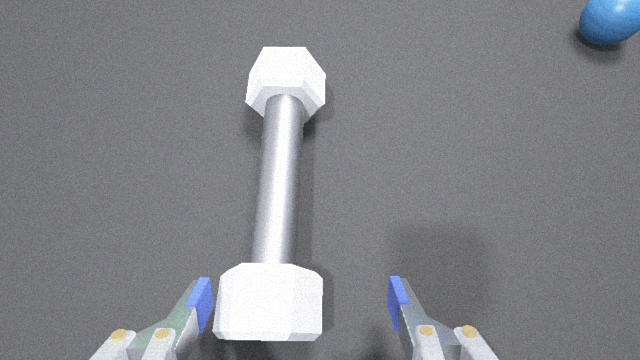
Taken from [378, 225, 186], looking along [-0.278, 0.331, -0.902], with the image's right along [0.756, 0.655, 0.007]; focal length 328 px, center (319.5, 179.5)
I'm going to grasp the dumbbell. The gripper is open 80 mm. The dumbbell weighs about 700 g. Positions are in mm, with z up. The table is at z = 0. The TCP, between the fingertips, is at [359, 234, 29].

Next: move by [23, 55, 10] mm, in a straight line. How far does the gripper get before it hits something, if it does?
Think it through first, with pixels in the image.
Path of the gripper's tip: [300, 291] to [416, 228]
Height above the table: 29 mm to 39 mm
After 3 mm, a finger hits the dumbbell at [218, 303].
Answer: About 3 mm

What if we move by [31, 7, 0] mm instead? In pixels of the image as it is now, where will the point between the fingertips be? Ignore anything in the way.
[364, 327]

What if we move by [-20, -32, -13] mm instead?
[224, 318]
